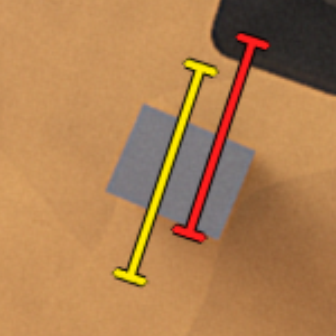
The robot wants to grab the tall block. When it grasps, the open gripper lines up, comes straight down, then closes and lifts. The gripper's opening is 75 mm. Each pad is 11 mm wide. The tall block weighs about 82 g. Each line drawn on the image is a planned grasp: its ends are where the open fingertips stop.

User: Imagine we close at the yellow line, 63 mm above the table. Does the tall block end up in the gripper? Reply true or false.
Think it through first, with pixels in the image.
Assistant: Open fingertips: (130, 277) and (200, 67)
Way in: clear.
The fingers overlap it by 4 mm from their tips.
Width at the pads: 32 mm
Once gripped, the pads press on it head-on.
Weight: about 82 g
Center of mass: (185, 170), 5 mm horizontally from the middle of where it's gripped
The pads can hold that.
Answer: true
